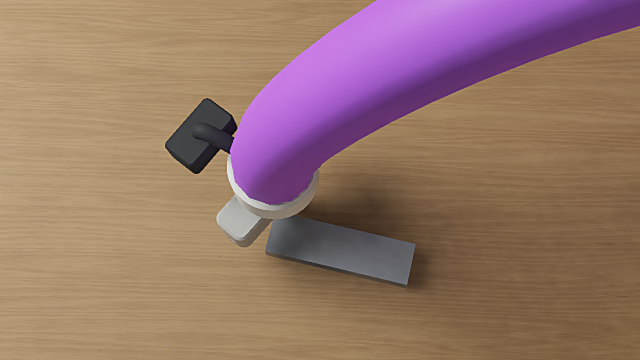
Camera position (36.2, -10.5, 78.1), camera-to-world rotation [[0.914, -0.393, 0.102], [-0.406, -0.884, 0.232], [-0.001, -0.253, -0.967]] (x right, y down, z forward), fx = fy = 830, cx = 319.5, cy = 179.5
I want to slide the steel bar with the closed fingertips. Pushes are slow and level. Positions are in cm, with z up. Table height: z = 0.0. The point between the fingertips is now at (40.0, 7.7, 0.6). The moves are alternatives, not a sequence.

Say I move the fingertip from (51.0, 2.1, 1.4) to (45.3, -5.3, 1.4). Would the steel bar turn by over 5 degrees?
Yes.

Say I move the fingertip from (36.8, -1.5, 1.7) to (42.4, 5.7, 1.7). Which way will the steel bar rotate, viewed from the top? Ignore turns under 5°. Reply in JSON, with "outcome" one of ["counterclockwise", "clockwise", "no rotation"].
{"outcome": "clockwise"}

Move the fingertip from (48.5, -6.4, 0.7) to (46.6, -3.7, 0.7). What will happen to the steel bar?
It slides along with almost no turn.

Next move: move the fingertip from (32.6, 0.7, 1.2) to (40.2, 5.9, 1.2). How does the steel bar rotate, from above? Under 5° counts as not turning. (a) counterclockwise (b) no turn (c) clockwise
c

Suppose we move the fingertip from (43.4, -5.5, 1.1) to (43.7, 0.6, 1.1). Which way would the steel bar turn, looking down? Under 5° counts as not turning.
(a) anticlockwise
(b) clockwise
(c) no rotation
a

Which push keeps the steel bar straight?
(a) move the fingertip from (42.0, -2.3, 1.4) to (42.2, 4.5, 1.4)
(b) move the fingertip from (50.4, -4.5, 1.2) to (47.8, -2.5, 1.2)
(b)

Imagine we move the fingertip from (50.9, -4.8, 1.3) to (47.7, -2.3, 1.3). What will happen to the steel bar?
It slides along with almost no turn.

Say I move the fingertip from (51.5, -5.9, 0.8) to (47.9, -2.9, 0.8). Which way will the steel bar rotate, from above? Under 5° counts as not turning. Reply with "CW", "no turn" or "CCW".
no turn

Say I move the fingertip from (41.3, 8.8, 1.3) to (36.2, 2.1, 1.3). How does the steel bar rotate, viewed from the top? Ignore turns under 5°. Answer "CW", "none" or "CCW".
CCW

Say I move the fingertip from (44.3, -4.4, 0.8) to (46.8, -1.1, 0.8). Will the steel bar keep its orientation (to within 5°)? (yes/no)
no

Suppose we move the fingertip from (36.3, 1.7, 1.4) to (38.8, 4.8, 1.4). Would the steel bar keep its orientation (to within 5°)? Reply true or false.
false
